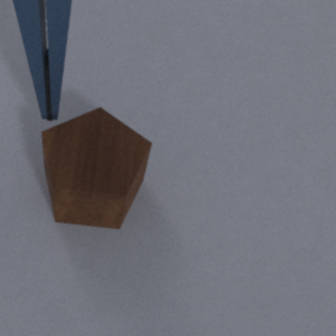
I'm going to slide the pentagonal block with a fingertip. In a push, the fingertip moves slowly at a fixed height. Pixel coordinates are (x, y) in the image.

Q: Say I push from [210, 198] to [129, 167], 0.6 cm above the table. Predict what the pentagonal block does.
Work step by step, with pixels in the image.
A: In the image, it goes mostly left.
The center of mass is at [93, 171]. Projected to the push's height, it's at [92, 181].
The push's line passes above the center of mass.
Pushing left, above the center of mass, turns it counterclockwise.
Answer: It slides, and turns counterclockwise by about 20° (seen from above).
